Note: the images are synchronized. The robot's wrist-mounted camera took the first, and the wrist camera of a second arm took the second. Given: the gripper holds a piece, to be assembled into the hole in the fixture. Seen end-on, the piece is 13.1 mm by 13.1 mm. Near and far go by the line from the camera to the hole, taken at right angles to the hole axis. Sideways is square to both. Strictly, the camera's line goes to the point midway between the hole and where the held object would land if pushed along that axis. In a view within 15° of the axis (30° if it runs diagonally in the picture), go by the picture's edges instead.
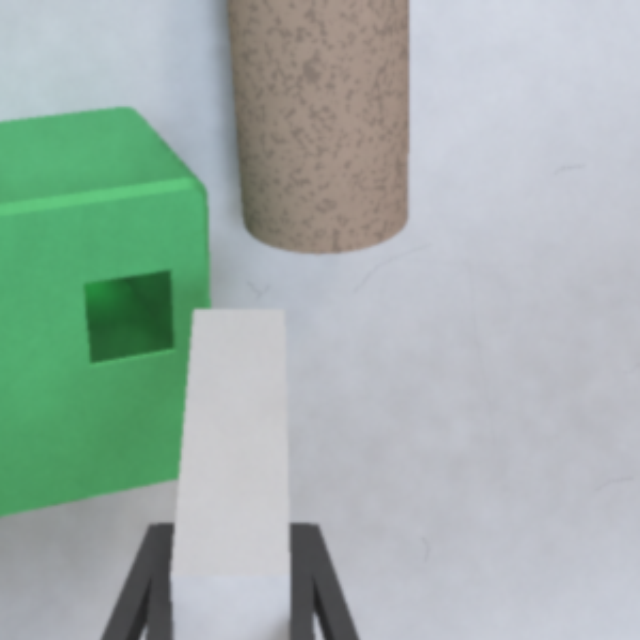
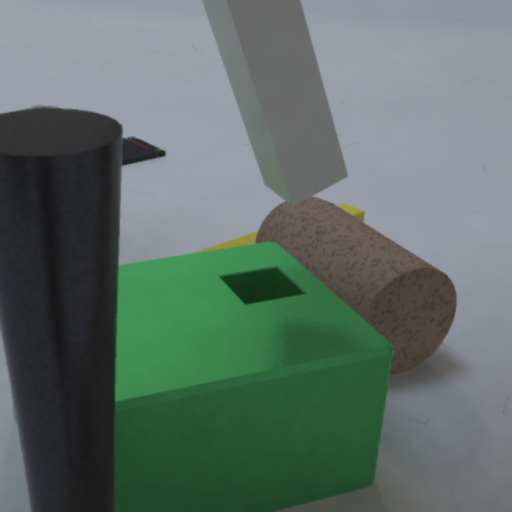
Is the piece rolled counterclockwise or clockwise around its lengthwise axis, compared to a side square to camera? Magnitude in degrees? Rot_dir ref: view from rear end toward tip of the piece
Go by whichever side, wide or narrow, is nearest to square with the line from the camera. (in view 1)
counterclockwise, 2°
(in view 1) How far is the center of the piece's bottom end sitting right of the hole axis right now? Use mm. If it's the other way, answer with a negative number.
10.5
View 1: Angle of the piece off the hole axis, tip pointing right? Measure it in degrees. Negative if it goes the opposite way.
19
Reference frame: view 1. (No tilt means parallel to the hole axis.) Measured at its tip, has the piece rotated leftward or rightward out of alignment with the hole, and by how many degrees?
Rightward, 19°
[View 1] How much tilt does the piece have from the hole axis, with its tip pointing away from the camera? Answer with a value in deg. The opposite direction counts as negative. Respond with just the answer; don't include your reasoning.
11
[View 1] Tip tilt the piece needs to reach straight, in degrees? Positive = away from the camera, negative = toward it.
-11°
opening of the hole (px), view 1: x=130, y=318
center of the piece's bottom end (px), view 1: x=240, y=349
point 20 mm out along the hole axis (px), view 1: x=172, y=378
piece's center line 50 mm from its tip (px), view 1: x=233, y=554
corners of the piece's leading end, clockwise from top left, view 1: x=193, y=308, x=285, y=309, x=284, y=388, x=196, y=388
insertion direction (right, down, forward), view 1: [-0.40, -0.57, 0.72]
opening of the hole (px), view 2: x=261, y=284
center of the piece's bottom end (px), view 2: x=305, y=180
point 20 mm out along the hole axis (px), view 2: x=266, y=195
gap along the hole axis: 20.7 mm
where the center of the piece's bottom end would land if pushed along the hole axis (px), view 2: x=298, y=270
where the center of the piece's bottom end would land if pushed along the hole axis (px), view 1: x=193, y=289
